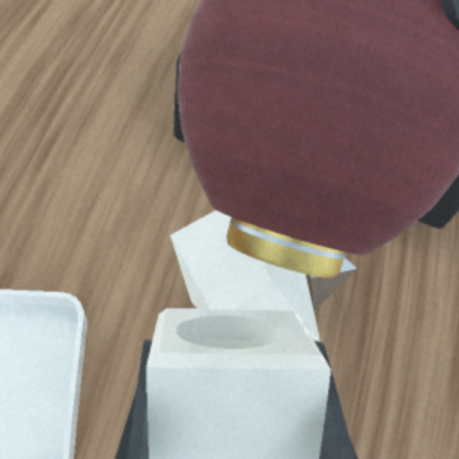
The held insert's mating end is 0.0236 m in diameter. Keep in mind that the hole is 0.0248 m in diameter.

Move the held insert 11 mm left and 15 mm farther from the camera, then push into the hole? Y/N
No. Tilt the held insert's tail end 13° left, pivoting on its tip. Then make that move, and push it straight in.

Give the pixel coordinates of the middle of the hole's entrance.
(227, 330)

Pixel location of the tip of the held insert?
(281, 257)

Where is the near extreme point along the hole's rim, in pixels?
(224, 348)

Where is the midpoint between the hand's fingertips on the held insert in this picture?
(344, 28)

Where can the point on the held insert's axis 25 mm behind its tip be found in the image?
(316, 136)

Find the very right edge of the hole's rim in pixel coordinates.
(280, 333)

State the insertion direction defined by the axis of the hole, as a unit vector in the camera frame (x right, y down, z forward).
[-0.01, 0.93, 0.37]

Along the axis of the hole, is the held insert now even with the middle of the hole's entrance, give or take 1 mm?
no

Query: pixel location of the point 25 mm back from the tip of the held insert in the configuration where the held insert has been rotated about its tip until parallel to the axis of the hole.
(286, 131)

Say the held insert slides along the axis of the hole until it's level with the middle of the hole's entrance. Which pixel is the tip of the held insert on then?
(275, 355)
